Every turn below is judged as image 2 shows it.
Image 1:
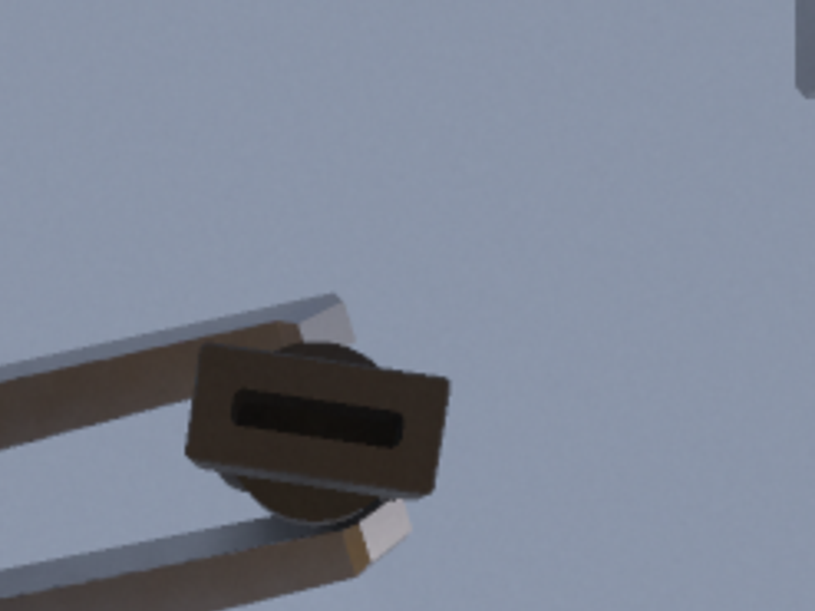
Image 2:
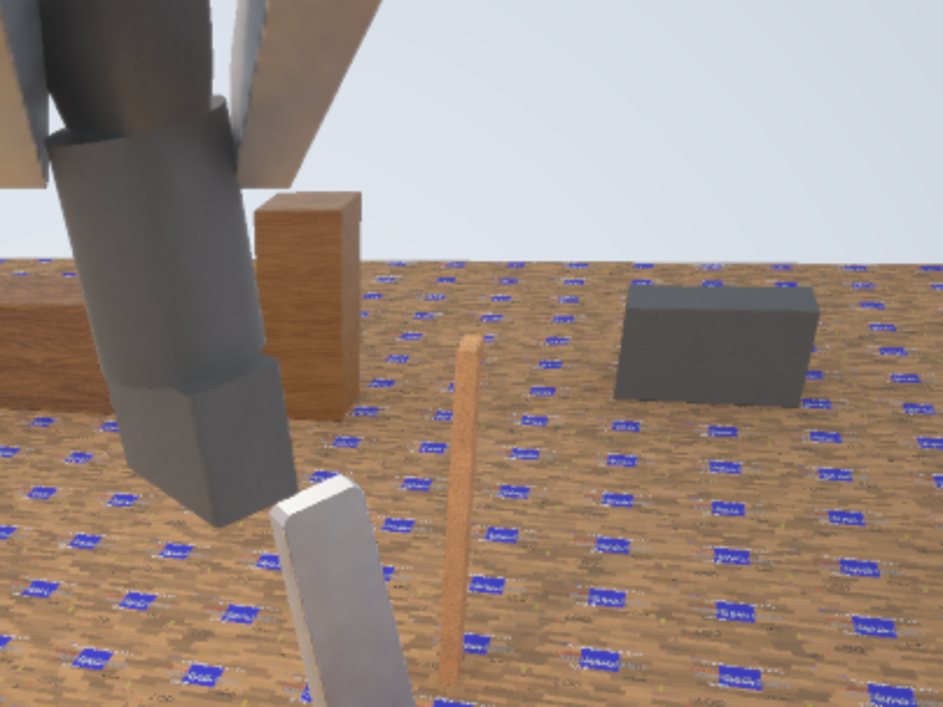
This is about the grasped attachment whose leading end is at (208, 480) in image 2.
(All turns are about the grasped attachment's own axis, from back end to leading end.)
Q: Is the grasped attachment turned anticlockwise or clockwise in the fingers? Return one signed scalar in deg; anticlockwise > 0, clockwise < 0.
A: 27

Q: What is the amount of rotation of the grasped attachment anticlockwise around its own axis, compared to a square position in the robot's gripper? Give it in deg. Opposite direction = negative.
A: 27
